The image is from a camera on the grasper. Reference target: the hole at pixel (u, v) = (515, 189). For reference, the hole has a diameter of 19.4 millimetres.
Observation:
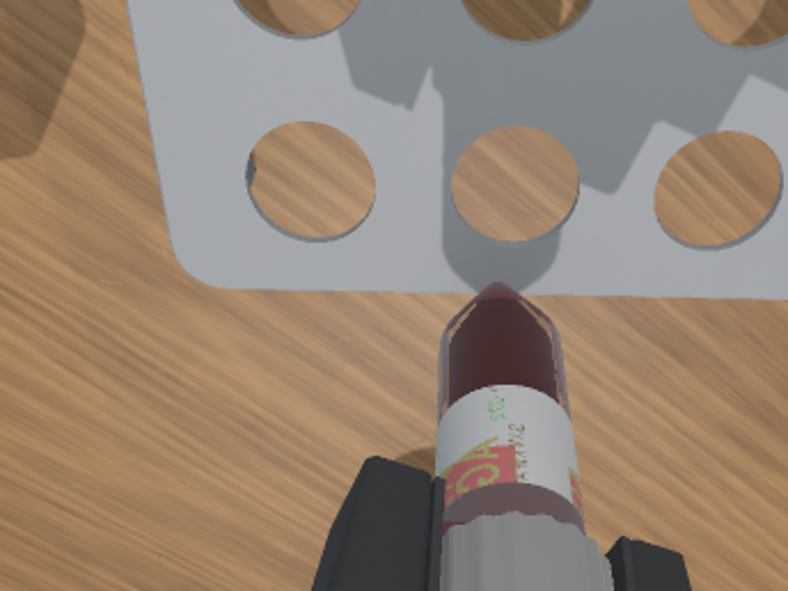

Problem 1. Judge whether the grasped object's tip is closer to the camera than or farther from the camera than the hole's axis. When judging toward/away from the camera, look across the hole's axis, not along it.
farther

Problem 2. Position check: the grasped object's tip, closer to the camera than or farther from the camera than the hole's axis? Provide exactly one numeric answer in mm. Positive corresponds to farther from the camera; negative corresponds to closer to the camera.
17.7

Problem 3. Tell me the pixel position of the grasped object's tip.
(497, 293)

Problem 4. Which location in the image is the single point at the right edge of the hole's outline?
(579, 183)

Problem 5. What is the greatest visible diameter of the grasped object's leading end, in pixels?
28 px

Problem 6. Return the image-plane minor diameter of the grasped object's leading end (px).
24 px

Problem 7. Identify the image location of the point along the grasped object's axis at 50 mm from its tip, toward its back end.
(507, 502)

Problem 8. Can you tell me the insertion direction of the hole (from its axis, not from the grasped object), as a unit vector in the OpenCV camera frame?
[-0.01, -0.65, 0.76]

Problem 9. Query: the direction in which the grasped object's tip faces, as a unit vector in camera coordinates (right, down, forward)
[-0.01, -0.65, 0.76]

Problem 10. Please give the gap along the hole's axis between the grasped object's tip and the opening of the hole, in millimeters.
0.1 mm

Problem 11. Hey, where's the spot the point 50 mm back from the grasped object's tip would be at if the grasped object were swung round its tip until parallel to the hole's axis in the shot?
(507, 502)

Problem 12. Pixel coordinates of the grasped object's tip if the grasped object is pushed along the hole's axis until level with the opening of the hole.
(497, 293)
